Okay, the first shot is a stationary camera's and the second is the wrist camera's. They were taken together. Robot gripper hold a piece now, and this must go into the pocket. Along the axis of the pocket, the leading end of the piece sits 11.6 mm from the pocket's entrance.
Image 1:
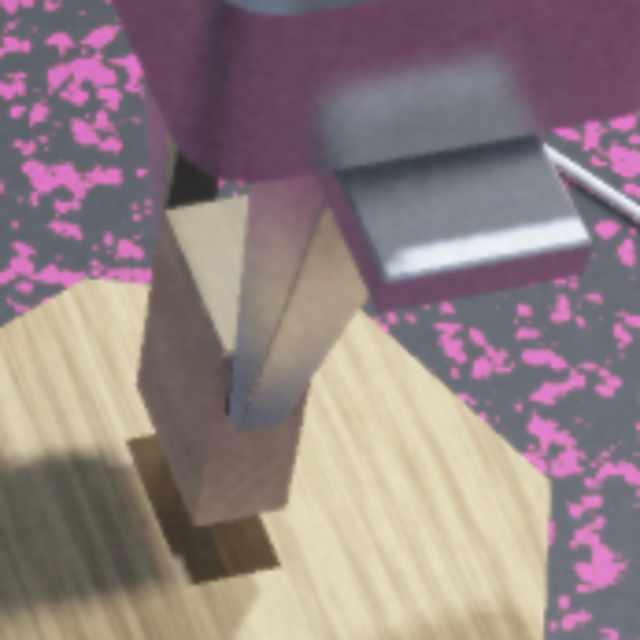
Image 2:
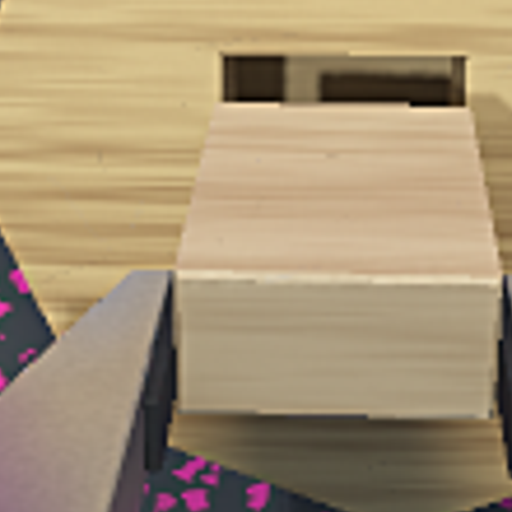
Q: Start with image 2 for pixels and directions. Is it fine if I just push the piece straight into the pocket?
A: Yes. It's lined up and straight, so slide it straight in.
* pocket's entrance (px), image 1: (202, 502)
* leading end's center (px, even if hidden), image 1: (209, 448)
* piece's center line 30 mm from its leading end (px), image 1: (234, 298)
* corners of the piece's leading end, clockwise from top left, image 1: (139, 389), (223, 373), (281, 509), (196, 526)
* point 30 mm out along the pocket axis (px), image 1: (228, 358)
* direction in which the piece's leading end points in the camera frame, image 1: [-0.01, 0.55, 0.83]
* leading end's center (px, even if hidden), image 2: (341, 161)
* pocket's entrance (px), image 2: (342, 114)
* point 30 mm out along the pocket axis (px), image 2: (340, 243)
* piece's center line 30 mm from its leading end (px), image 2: (337, 315)
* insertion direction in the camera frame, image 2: [0.02, -0.31, 0.95]
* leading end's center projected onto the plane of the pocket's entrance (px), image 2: (342, 117)
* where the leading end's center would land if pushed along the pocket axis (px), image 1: (200, 503)
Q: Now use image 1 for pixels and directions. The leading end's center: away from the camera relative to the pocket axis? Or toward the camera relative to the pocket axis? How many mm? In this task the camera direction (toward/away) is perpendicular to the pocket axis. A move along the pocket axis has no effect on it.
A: toward, 0.1 mm
